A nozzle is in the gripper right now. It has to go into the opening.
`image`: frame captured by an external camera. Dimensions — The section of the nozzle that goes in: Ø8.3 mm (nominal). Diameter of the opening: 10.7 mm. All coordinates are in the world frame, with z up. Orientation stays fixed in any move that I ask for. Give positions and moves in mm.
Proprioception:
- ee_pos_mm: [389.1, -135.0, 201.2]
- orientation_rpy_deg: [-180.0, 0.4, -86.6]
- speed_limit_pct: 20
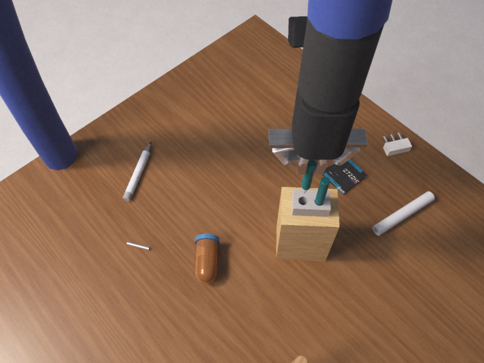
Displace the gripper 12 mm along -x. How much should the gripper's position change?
[-12.0, 0.0, 0.0]
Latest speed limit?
20%
